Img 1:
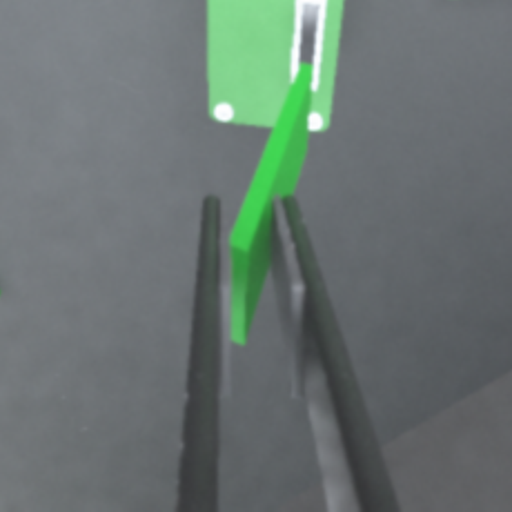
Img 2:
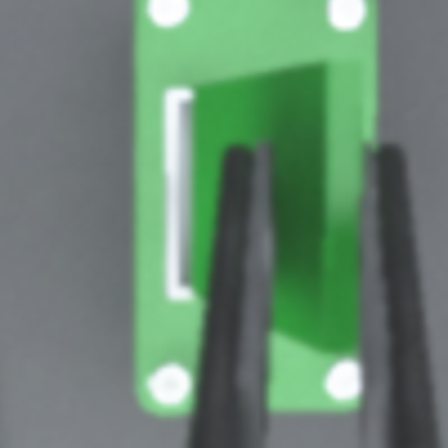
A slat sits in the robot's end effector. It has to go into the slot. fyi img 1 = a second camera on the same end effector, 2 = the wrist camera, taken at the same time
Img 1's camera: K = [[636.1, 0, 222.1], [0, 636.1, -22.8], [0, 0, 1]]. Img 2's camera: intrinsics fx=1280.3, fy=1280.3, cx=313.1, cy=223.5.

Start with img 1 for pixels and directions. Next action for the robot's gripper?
Swing the slat's rear end 11° right, pivoting on its tip. Shift the slat 0.9 mm towards the camera. Then slide it straight in.
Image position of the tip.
(303,108)
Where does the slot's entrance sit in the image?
(307,46)
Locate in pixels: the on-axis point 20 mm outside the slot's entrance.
(305,87)
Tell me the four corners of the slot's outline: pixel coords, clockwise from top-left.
(302,1), (320,3), (312,86), (295,85)
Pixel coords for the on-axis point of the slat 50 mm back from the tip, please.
(251,255)
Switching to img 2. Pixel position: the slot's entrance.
(192,194)
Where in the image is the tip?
(203,190)
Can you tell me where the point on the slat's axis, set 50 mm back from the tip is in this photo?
(312,204)
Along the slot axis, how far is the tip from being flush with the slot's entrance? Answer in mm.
28.0 mm
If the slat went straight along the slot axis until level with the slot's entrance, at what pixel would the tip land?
(193,188)
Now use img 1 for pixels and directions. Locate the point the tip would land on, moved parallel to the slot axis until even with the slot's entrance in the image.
(307,48)
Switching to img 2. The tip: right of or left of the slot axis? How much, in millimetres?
Right, 0.1 mm
